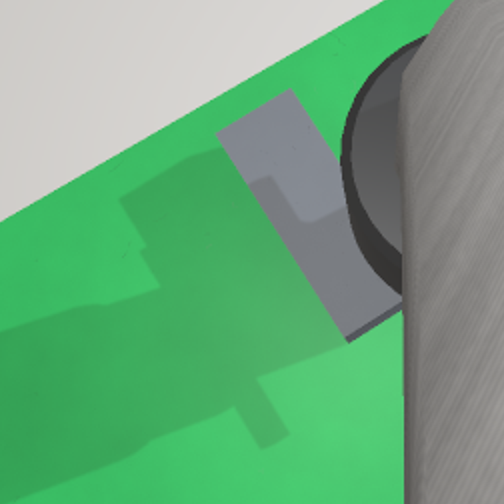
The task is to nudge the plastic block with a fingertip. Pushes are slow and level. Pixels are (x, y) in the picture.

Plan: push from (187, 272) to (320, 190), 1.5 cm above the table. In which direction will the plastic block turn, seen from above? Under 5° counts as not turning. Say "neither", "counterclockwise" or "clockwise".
clockwise
